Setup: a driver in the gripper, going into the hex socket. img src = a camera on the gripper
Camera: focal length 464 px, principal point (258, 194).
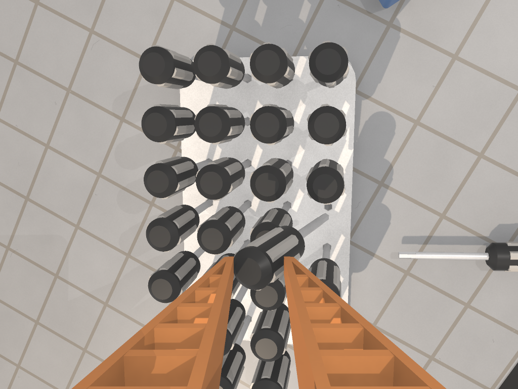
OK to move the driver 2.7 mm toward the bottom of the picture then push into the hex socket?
Not yet. Tilt the driver's back end 16° right, pivoting on its tip. Then make that move, and push it straight in.

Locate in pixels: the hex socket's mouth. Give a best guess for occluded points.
(328, 206)

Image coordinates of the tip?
(325, 216)

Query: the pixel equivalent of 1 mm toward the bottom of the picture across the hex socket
1.5

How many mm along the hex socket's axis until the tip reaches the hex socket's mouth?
Unclear when looking along the axis: roughly 22 to 53 mm. A side view would settle it.

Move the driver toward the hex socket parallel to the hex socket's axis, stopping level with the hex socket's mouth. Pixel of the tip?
(327, 202)

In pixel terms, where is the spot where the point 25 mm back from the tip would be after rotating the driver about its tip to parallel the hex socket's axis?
(324, 227)
